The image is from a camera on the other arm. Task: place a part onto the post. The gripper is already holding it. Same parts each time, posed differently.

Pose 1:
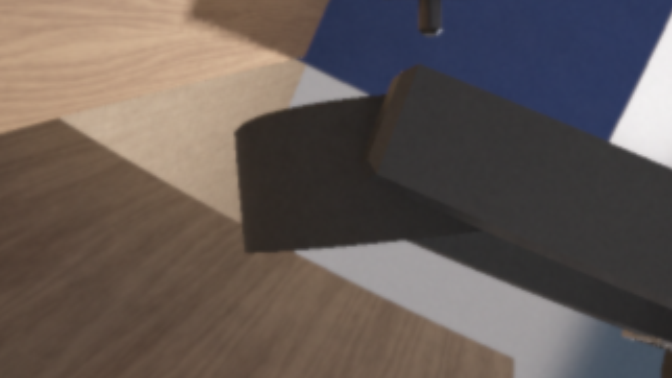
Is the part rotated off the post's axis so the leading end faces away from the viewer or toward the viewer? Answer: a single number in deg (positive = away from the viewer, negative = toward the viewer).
+4
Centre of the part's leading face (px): [370, 119]
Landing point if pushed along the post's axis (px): [370, 32]

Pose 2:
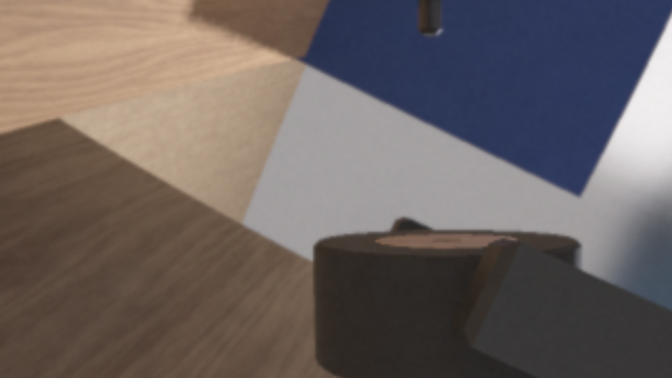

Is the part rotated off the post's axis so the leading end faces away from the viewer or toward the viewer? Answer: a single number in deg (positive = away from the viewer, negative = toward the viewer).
0
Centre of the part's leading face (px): [447, 240]
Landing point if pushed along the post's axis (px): [446, 35]

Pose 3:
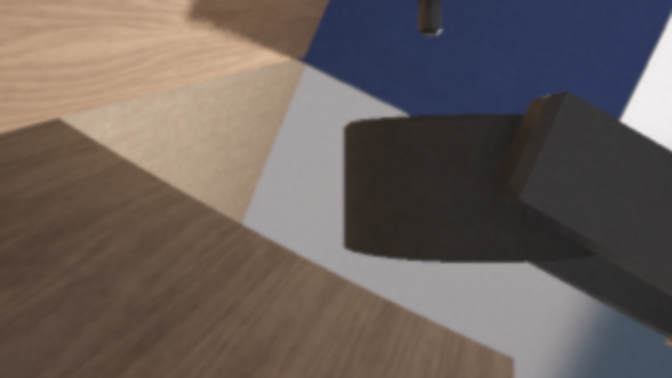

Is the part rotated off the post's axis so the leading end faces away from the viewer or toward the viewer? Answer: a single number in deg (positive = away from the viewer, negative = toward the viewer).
0
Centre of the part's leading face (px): [481, 124]
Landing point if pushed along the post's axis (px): [480, 31]

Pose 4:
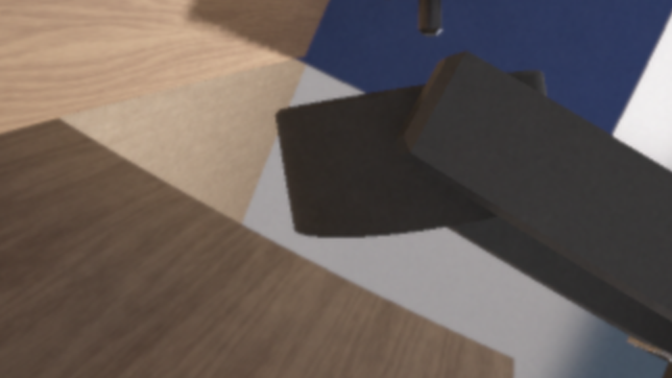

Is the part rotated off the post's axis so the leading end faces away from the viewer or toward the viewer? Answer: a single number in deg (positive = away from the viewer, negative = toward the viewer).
-6
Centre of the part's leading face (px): [408, 89]
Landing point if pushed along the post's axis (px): [408, 33]

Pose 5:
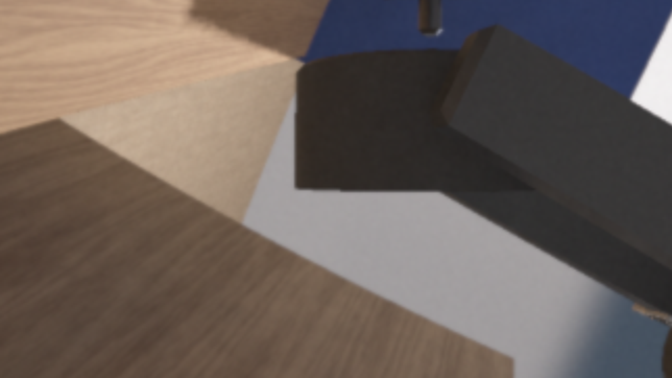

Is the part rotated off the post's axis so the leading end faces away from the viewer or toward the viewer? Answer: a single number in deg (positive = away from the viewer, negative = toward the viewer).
0
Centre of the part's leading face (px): [429, 71]
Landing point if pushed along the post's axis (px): [429, 34]

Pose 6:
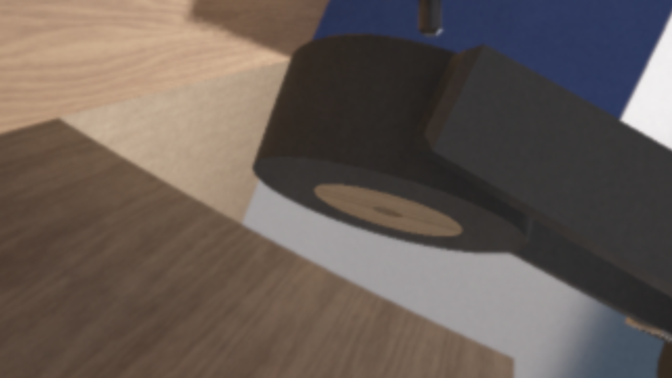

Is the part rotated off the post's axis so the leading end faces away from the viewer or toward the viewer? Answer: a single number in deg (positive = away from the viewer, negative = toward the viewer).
+16
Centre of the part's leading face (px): [419, 100]
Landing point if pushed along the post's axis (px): [419, 34]

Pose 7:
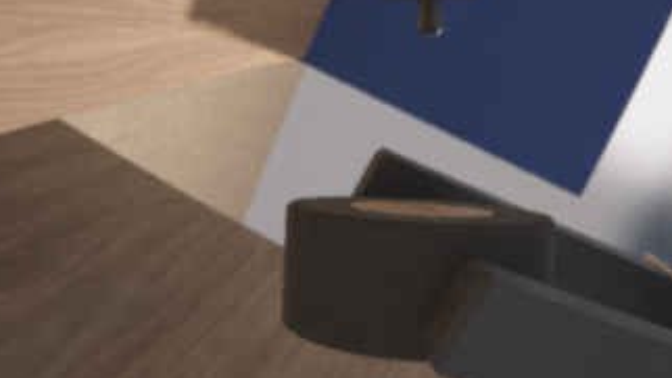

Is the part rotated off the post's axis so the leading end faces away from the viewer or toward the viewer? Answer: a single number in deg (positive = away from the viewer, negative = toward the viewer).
-2
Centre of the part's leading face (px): [421, 208]
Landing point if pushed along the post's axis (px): [421, 35]

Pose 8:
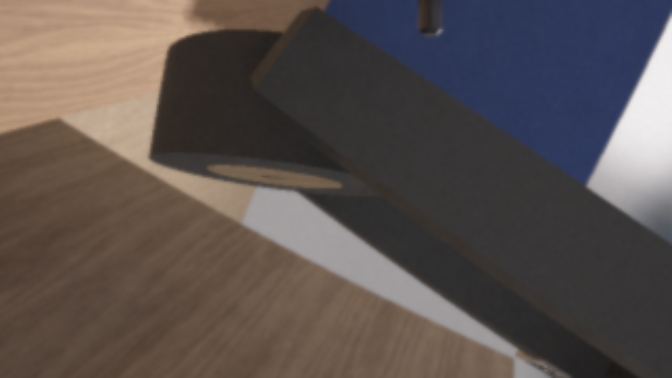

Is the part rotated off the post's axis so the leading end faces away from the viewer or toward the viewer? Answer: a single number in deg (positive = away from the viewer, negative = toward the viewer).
+7
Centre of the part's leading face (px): [289, 70]
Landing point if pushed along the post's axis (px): [290, 43]
